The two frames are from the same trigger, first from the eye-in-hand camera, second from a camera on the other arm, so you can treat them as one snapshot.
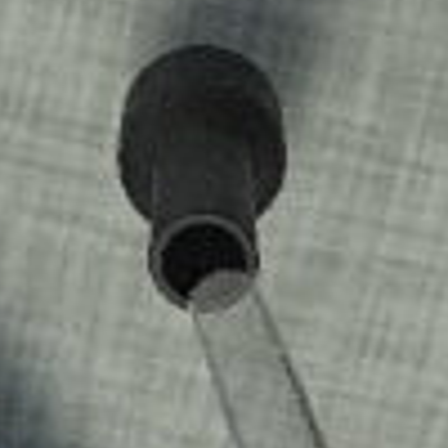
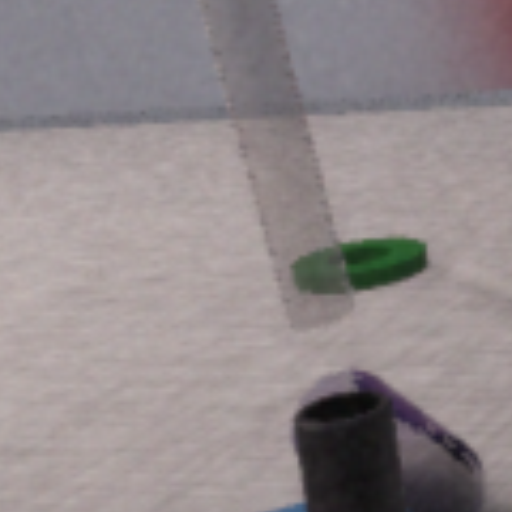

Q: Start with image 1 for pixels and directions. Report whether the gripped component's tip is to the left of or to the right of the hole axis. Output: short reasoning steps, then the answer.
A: Tip at (226, 307), hole at (203, 263)
Gap along the axis ≈ 12.7 mm
Pushed straight in, it lands at (224, 264)
Its miss has a component of 21.1 px to the right
Scale that way ≈ 9.11 px/mm
Offset = 21.1 / 9.11 = 2.3 mm
Answer: right
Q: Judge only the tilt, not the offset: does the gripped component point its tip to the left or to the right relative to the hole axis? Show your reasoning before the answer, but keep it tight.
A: Tip at (226, 307)
20 mm back along its center line: (261, 396)
If it were straight, that would be at (230, 384)
The difference has a component of 31.0 px to the right
At about 10.54 px/mm, that's 31.0 / 10.54 = 2.9 mm
Its rear end leans asin(2.9 / 20) = 8° that way, so its tip points to the left
Answer: left
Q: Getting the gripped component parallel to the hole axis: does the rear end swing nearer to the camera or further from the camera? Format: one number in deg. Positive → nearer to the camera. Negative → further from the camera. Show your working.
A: Tip at (226, 307)
20 mm back along its center line: (261, 396)
If it were straight, that would be at (230, 384)
The difference has a component of 13.5 px further from the camera
At about 9.68 px/mm, that's 13.5 / 9.68 = 1.4 mm
Its rear end leans asin(1.4 / 20) = 4° that way, so its tip points nearer to the camera
Answer: 4
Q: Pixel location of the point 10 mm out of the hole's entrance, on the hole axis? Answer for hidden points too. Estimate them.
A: (204, 296)
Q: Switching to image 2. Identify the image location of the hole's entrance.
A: (342, 406)
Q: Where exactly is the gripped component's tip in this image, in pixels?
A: (321, 313)
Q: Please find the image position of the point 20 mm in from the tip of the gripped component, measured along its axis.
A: (280, 162)
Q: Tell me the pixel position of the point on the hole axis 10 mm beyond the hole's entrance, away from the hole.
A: (332, 329)
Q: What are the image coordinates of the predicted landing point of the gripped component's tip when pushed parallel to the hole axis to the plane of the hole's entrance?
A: (335, 413)
